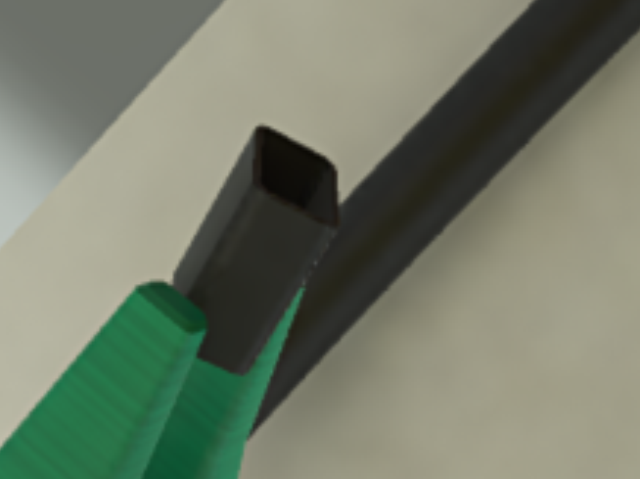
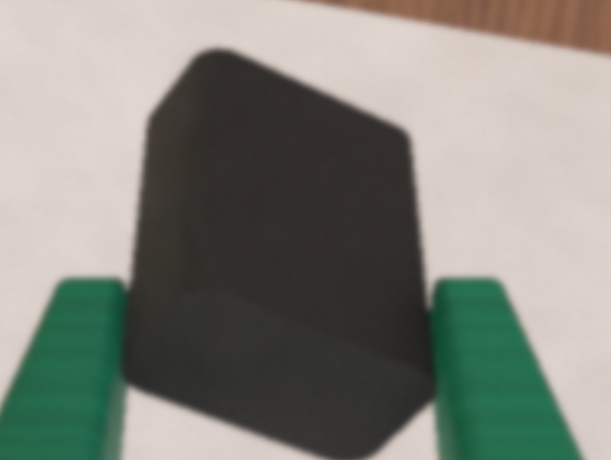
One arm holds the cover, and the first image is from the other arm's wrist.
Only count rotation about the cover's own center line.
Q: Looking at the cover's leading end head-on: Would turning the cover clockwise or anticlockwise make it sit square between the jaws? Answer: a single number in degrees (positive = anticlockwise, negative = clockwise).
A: -31
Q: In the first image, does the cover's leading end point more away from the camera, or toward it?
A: toward
